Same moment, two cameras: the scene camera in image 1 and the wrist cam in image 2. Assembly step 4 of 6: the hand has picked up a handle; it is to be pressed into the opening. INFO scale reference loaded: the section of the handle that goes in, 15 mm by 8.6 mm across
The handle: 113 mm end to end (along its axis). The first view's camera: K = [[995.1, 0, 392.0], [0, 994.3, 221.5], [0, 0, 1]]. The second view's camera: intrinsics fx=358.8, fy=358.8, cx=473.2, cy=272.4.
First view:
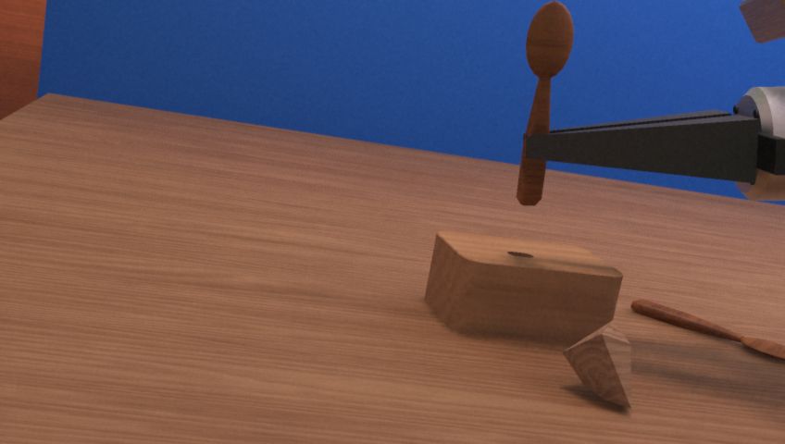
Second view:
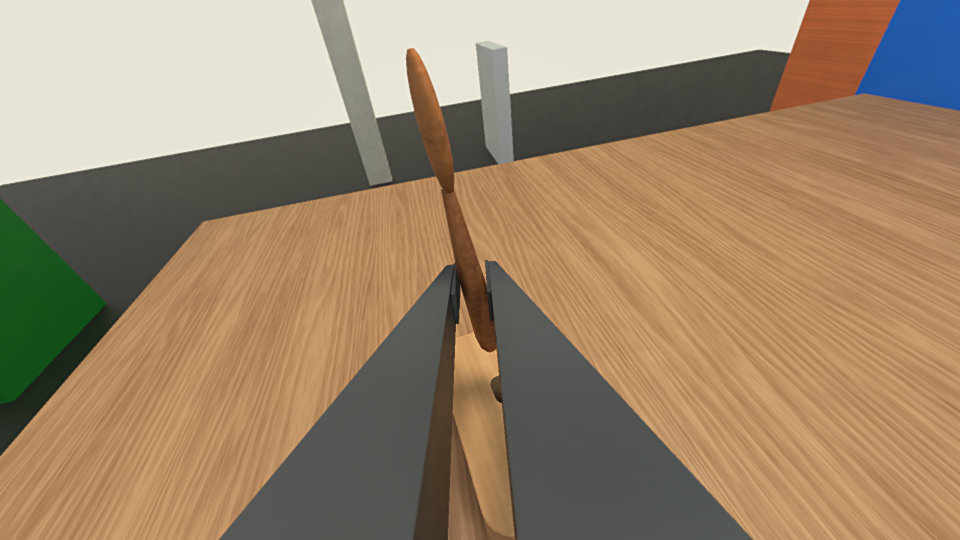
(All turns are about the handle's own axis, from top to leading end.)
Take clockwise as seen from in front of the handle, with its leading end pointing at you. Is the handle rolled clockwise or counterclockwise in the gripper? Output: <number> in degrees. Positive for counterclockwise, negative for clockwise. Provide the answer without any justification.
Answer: -19
